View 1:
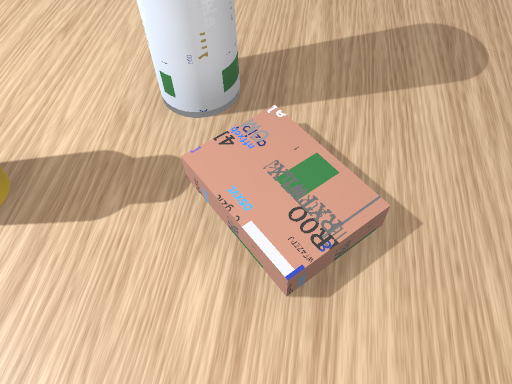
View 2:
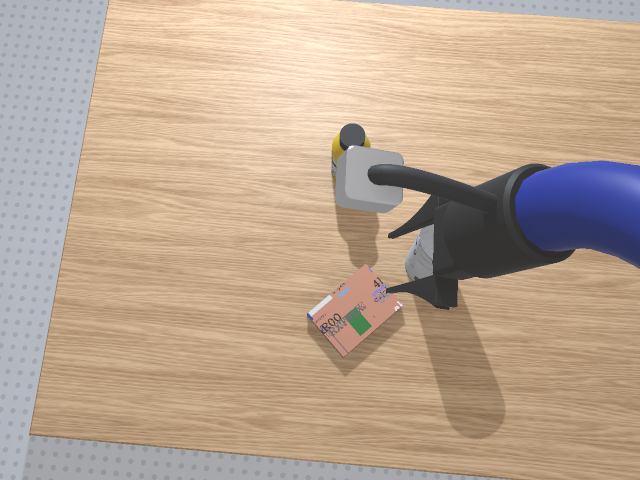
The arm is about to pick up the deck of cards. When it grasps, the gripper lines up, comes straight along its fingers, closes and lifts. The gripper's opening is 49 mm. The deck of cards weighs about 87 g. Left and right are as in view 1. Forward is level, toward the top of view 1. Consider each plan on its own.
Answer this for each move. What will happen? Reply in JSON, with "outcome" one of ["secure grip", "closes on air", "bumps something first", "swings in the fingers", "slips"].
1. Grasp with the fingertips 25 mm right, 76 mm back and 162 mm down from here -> {"outcome": "slips"}
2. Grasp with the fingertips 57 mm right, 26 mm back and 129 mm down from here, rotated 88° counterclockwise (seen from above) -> {"outcome": "closes on air"}
